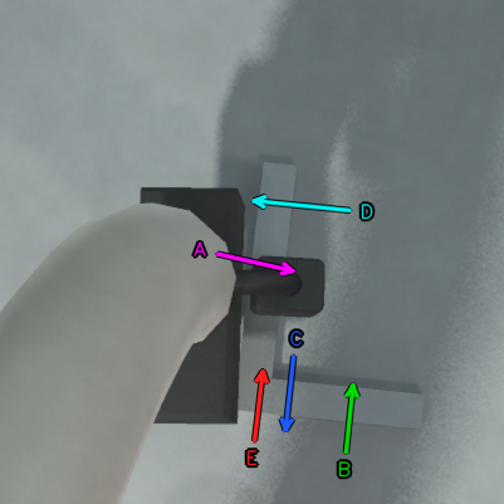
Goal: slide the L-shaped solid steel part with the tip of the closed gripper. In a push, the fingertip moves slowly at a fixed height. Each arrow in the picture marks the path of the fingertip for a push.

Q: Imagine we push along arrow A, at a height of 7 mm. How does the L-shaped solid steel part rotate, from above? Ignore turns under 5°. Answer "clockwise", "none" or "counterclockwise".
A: clockwise
